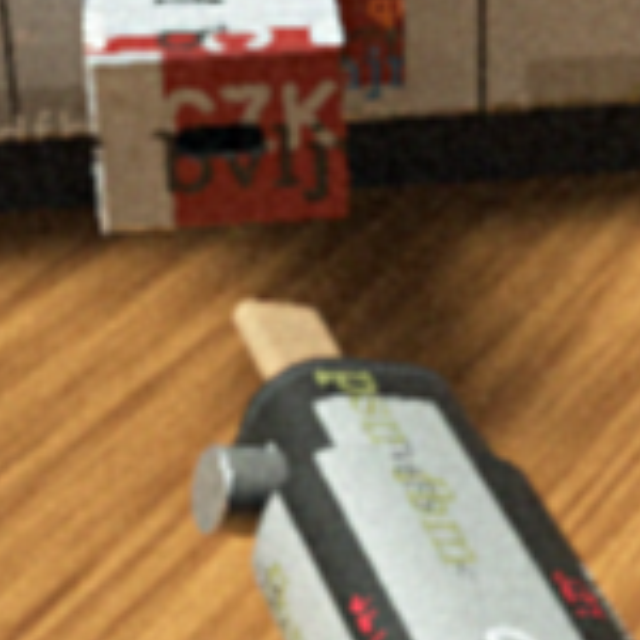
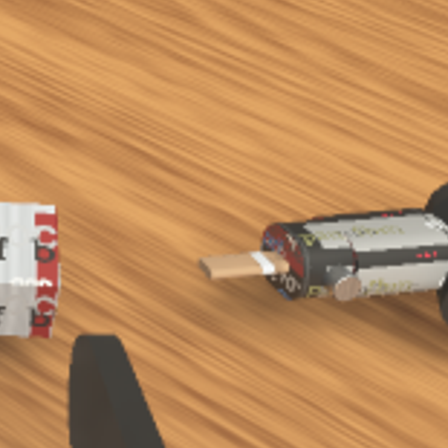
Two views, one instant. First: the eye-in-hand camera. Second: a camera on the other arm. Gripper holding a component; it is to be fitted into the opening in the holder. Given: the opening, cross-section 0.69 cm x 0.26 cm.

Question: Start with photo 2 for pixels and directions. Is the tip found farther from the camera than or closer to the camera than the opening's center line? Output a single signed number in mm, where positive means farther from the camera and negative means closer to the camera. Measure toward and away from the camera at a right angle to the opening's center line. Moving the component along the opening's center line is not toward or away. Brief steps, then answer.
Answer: Photo 2: tip at (204, 268), opening at (54, 271)
Photo 1: tip at (275, 316), opening at (220, 140)
Let g be the gap along the axis, d the offset away from photo 2's camera, and s the offset downward in photo 2
s ≈ -2.1 mm
In photo 2 it looks 27.5 mm out along the axis: 0.99 g - 0.1 d = 27.5
In photo 1 it looks 12.2 mm out along the axis: 0.44 g + 0.69 d + 0.57 s = 12.2
Solving: g = 27.9 mm, d = 1.6 mm
Answer: +1.6
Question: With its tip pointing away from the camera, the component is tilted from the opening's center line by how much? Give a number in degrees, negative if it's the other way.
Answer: -12
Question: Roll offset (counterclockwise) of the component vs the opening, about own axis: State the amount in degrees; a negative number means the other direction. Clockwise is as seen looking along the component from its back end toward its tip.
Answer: -20
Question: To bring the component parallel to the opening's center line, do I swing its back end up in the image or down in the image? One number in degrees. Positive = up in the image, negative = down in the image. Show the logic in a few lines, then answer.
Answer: Tip at (204, 268)
30 mm back along its center line: (353, 254)
If it were straight, that would be at (370, 277)
The difference has a component of 22.4 px up in the image
At about 5.35 px/mm, that's 22.4 / 5.35 = 4.2 mm
Its back end leans asin(4.2 / 30) = 8° that way, so its tip points down in the image
Answer: -8
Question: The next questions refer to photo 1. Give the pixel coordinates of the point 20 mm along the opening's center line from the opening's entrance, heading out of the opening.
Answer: (230, 264)
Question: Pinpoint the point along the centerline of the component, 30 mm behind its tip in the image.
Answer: (424, 582)
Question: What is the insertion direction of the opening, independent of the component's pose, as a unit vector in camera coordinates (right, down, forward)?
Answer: [-0.16, -0.51, 0.85]
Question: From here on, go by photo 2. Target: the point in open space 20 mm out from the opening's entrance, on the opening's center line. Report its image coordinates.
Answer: (163, 277)
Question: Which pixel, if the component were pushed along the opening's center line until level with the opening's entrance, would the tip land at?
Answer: (53, 260)
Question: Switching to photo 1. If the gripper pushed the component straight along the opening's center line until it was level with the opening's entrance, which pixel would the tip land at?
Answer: (255, 138)
